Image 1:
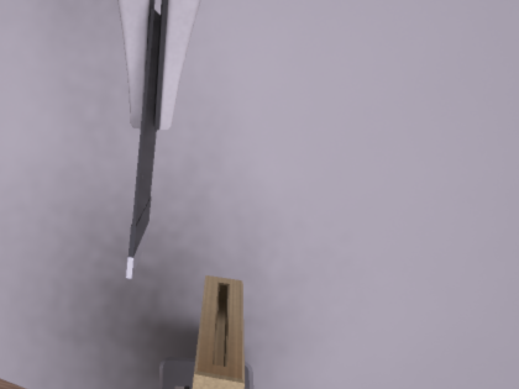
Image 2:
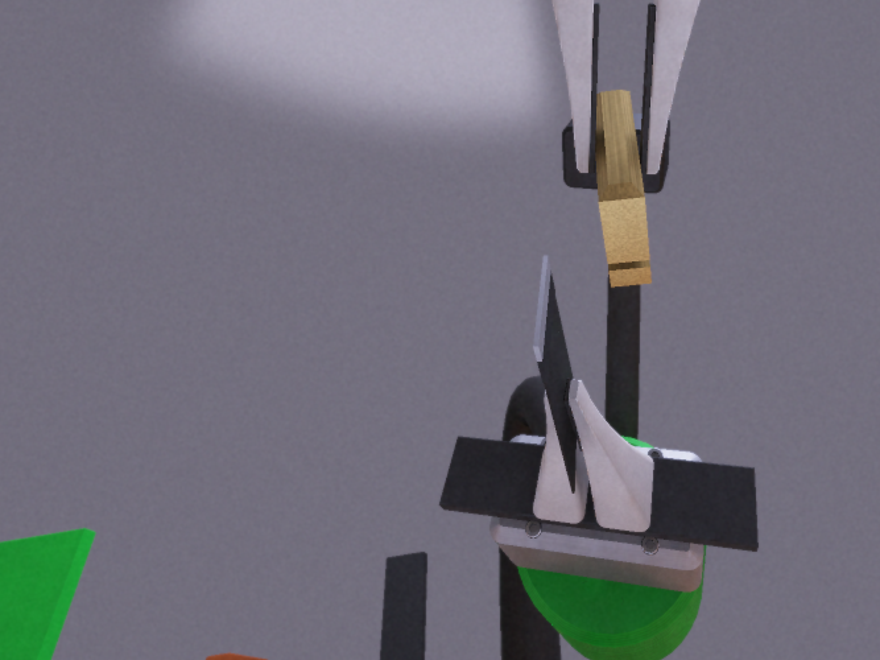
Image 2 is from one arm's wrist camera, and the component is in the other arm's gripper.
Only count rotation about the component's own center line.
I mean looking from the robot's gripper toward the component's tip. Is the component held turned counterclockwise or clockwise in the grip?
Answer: clockwise
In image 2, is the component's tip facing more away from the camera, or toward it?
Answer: toward
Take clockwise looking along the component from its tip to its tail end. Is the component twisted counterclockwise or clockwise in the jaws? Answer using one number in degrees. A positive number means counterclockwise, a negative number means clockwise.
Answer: 8
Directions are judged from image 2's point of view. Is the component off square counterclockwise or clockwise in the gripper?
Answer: counterclockwise
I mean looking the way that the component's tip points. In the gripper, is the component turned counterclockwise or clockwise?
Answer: clockwise
